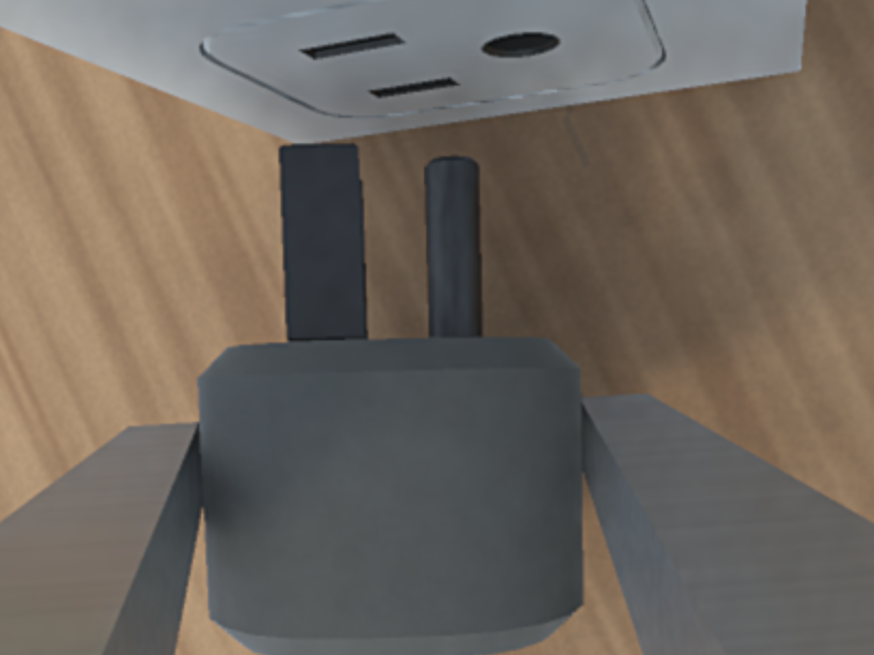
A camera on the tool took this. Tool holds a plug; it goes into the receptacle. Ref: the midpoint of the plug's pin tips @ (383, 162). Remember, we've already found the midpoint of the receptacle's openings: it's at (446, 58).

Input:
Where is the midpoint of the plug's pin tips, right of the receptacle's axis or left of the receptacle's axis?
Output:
left
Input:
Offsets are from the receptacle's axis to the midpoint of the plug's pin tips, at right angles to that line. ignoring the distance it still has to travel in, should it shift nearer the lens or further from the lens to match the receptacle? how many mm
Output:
nearer the lens, 8.3 mm
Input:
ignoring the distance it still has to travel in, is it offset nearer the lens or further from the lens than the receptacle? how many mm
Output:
further from the lens, 8.3 mm
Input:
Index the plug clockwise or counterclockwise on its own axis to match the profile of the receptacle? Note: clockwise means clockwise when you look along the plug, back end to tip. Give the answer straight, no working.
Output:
counterclockwise
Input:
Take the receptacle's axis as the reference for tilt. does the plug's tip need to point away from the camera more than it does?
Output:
no
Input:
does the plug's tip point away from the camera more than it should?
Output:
yes
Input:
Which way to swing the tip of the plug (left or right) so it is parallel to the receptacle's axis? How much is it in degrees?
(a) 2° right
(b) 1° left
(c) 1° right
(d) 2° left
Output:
d
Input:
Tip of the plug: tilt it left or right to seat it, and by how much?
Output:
Left by 2°
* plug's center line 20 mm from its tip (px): (390, 394)
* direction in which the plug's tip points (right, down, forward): [-0.03, -1.00, -0.09]
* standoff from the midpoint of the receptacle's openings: 5.8 mm
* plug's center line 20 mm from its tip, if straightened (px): (398, 393)
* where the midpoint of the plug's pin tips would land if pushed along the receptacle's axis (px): (379, 92)
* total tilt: 3°
